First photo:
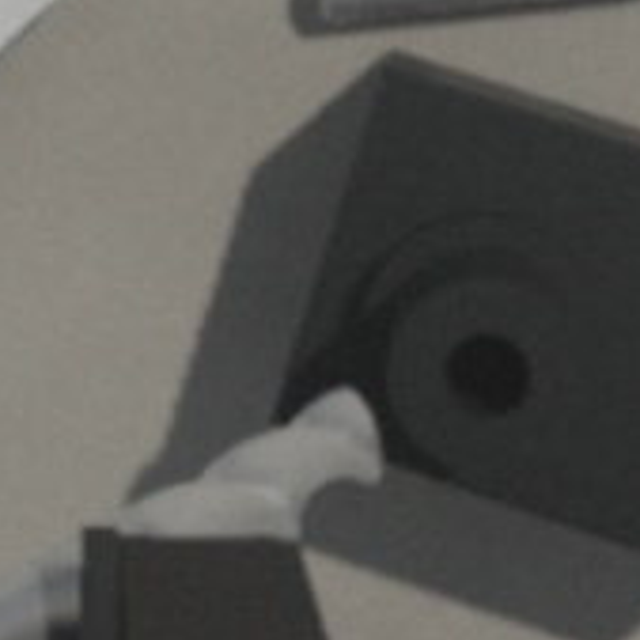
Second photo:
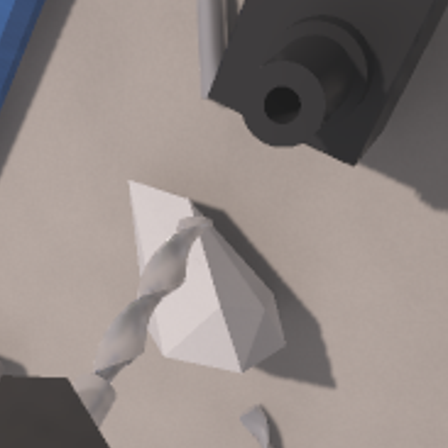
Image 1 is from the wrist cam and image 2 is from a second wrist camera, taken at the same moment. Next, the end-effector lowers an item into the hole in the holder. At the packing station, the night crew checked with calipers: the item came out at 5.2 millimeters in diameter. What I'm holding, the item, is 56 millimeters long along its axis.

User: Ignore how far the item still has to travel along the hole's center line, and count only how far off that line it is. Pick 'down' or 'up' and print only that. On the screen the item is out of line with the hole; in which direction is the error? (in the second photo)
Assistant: down
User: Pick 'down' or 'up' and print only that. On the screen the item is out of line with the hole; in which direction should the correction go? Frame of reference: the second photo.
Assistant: up
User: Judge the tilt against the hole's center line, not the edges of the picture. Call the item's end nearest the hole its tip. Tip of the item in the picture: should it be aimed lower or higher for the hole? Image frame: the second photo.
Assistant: lower
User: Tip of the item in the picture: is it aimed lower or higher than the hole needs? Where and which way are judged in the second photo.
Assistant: higher
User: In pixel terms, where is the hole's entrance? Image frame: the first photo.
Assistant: [486, 376]
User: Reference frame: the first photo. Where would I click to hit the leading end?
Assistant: [355, 435]
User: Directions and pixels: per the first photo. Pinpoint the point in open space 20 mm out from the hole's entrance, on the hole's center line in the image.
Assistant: [493, 440]
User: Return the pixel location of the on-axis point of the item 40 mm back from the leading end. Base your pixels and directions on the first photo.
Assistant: [50, 624]
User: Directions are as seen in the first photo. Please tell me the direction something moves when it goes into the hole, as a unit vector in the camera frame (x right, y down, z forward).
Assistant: [0.17, -0.03, 0.98]
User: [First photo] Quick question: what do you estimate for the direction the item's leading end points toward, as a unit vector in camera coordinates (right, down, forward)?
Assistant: [0.44, -0.03, 0.90]
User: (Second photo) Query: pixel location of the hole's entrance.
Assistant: [282, 105]
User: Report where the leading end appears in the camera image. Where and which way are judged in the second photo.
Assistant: [195, 223]
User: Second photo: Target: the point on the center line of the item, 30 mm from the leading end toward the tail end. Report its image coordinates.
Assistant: [101, 380]
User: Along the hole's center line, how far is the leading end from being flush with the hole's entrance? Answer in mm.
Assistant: 28 mm
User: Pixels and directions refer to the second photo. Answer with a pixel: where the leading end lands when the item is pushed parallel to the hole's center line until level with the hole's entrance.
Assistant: [265, 153]
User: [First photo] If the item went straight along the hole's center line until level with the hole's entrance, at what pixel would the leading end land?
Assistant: [368, 345]
